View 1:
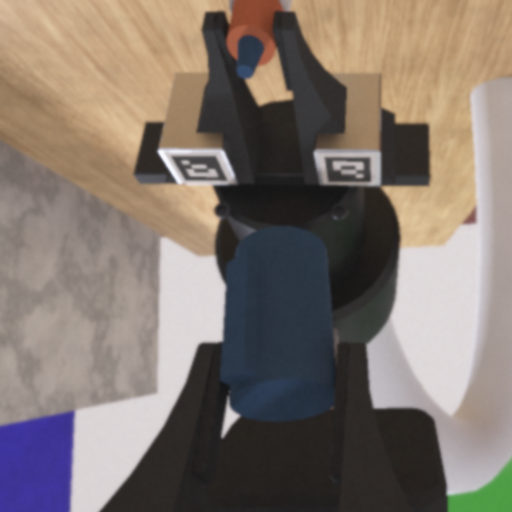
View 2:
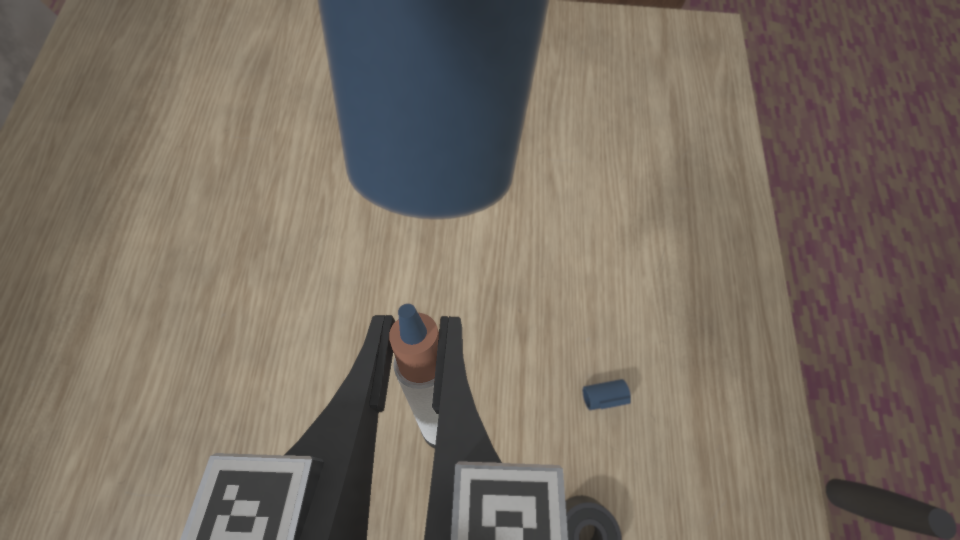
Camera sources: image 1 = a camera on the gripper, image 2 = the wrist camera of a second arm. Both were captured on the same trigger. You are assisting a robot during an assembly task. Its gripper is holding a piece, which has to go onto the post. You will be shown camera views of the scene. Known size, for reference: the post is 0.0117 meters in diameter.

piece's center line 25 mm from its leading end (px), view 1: (284, 379)
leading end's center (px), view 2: (431, 168)
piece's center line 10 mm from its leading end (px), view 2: (434, 64)
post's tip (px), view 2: (406, 310)
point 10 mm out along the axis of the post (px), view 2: (397, 279)
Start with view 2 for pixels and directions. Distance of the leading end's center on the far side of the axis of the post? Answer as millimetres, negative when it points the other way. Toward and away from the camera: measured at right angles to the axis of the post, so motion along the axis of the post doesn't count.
-12
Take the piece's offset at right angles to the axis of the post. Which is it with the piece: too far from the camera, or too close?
Too close to the camera, 12 mm.
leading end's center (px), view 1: (281, 253)
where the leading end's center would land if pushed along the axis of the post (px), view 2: (458, 352)
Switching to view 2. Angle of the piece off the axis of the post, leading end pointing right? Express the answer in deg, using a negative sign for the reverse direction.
-8
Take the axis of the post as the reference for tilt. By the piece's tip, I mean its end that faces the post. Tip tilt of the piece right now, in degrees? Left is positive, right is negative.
+8°
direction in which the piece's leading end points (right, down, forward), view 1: [-0.11, -0.80, 0.59]
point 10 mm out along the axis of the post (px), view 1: (237, 104)
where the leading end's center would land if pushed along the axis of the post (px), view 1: (301, 104)
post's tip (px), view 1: (245, 72)
